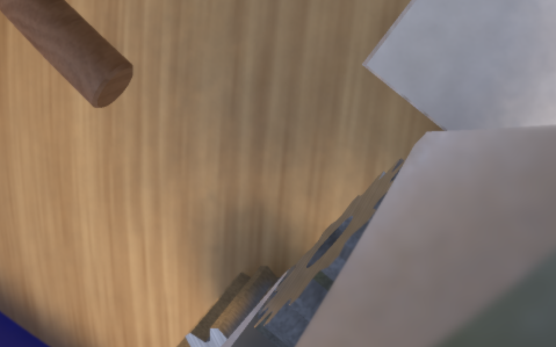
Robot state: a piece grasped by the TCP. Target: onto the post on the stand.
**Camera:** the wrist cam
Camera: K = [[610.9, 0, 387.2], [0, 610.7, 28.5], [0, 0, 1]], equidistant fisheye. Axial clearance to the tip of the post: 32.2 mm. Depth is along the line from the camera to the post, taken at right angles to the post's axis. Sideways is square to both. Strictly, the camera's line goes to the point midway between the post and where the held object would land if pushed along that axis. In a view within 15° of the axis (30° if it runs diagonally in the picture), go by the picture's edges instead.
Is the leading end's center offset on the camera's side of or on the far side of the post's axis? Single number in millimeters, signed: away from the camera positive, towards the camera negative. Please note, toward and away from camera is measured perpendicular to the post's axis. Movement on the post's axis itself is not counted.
-3.5

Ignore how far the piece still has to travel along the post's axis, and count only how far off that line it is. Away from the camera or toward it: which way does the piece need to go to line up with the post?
away

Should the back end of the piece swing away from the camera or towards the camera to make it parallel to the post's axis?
Towards

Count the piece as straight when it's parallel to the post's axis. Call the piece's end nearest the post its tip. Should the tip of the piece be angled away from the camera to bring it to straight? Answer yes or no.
yes

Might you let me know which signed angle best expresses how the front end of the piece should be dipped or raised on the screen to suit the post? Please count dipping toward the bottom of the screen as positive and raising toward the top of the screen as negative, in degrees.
+3°

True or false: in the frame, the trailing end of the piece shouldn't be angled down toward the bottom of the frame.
True

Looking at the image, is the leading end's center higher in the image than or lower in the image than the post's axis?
Higher

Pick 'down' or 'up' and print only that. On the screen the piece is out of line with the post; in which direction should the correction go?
down
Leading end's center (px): (329, 241)
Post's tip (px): (115, 88)
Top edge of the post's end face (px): (132, 69)
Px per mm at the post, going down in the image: 7.8
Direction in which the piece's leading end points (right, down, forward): [-0.75, -0.67, 0.05]
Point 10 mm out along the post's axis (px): (172, 140)
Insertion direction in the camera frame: [-0.79, -0.61, 0.07]
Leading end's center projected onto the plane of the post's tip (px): (121, 65)
